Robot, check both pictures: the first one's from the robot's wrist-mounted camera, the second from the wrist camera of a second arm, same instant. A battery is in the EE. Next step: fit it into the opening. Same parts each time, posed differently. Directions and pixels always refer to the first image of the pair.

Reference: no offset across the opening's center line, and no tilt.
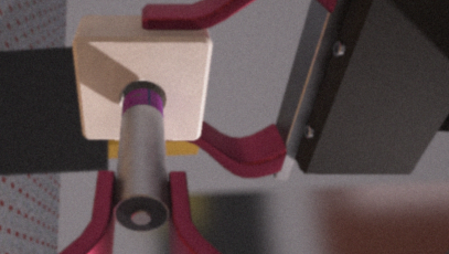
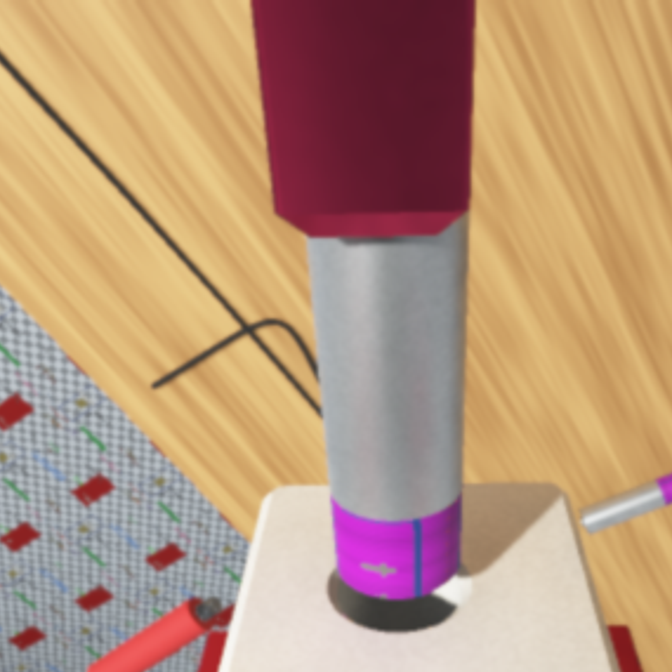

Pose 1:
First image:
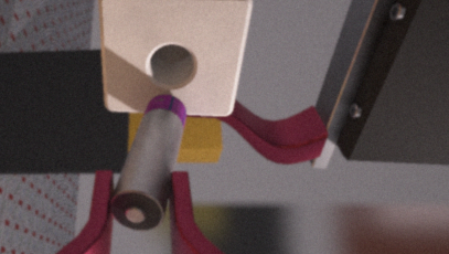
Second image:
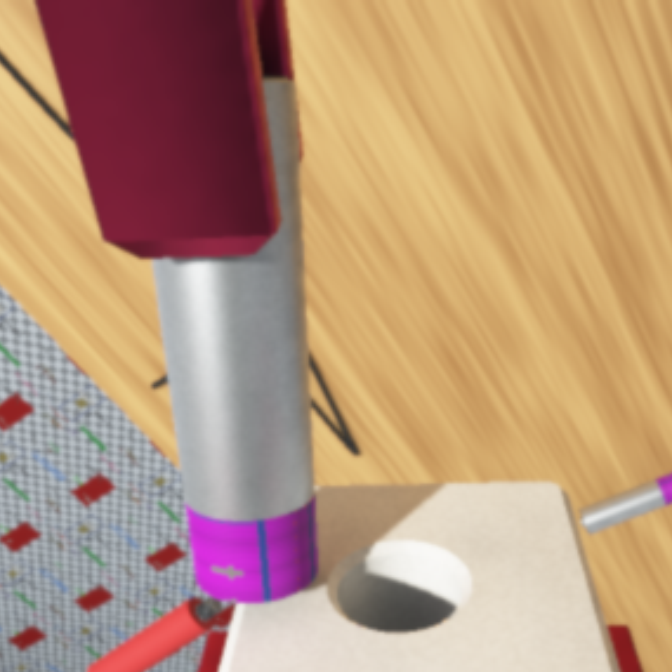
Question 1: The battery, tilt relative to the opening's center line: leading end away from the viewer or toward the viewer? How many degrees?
2 degrees away

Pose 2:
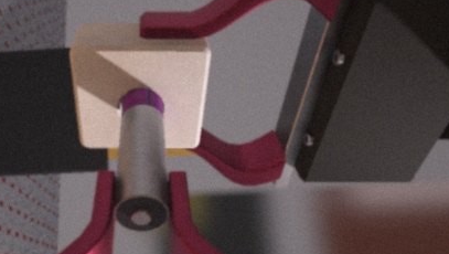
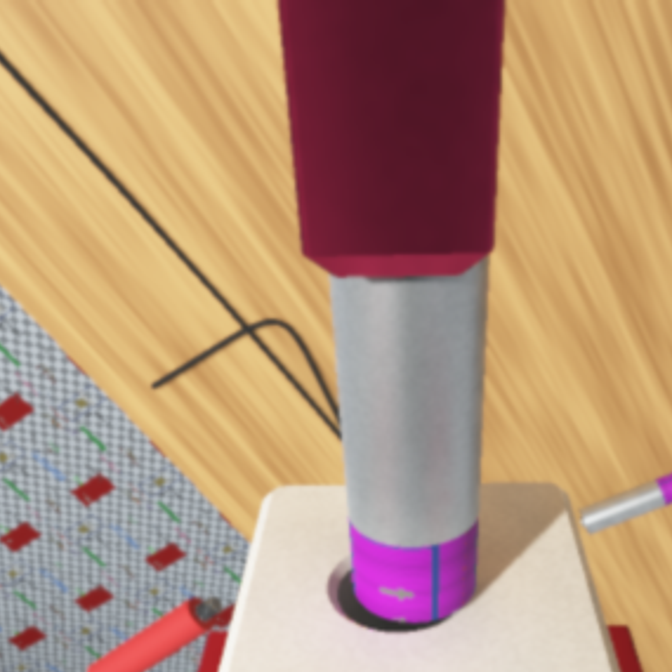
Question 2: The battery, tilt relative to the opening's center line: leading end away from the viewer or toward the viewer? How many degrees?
0 degrees
